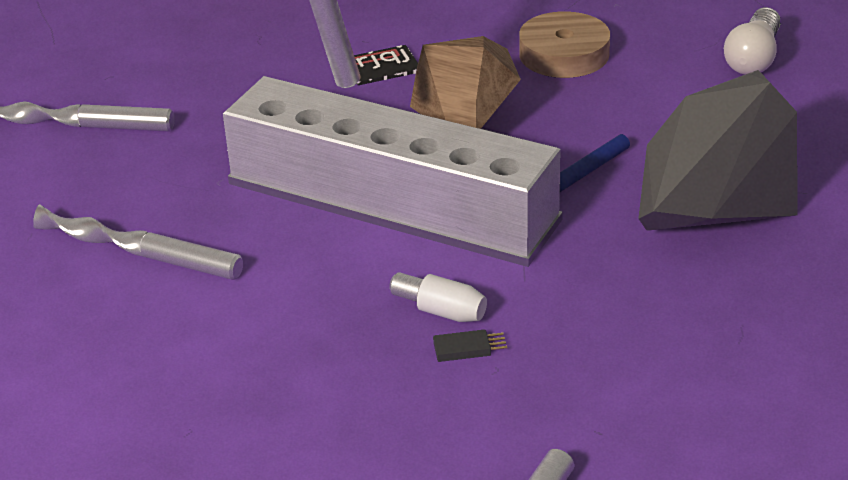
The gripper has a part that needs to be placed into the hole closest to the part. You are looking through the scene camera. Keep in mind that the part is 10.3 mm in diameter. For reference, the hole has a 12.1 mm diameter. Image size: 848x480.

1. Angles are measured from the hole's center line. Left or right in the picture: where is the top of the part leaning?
Left
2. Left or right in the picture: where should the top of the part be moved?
Right
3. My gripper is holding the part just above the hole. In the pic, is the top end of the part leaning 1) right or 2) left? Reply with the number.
2
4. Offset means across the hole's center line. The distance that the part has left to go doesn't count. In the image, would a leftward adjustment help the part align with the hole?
Yes
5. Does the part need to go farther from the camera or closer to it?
Closer to the camera, by 3.7 mm.
